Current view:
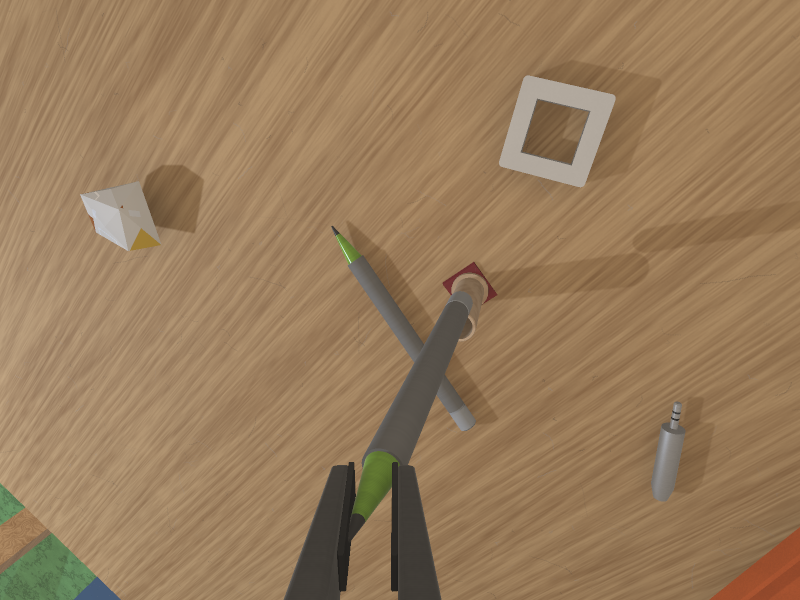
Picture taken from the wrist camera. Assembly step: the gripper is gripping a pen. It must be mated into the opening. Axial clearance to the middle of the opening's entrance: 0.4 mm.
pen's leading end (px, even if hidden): (461, 301)
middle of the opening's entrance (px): (458, 326)
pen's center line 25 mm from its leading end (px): (450, 324)
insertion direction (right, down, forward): [0.23, -0.37, 0.90]
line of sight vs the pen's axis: 22°
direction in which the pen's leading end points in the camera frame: [0.27, -0.34, 0.90]
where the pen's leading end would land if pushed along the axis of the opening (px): (461, 301)
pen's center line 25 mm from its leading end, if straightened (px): (453, 326)

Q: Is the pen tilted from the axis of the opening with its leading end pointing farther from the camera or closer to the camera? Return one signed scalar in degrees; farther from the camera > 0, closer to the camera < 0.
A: 1

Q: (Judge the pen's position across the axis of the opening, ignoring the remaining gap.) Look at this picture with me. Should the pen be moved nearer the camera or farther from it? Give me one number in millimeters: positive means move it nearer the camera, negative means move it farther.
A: -11.6 mm

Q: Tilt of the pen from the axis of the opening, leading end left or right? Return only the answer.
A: right
